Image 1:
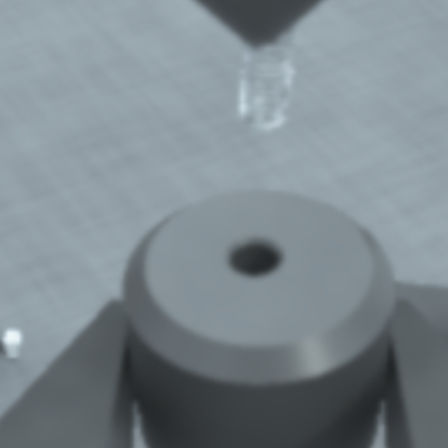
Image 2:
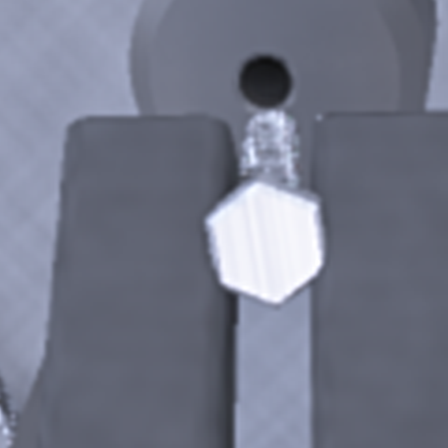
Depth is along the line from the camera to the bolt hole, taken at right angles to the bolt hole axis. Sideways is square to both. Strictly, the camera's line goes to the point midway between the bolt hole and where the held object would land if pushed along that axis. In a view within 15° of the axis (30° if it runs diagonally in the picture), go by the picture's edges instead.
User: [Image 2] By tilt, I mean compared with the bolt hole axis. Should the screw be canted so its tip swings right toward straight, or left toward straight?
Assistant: Right

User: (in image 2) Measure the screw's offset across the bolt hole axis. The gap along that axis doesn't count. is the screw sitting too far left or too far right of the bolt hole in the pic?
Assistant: too far right

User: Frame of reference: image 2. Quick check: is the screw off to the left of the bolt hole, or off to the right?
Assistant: It's off to the right.

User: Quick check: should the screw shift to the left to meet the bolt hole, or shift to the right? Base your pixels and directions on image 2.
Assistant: It should shift to the left.

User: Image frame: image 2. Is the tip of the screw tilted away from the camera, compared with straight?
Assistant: Yes

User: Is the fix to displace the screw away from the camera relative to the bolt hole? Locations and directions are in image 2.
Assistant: Yes
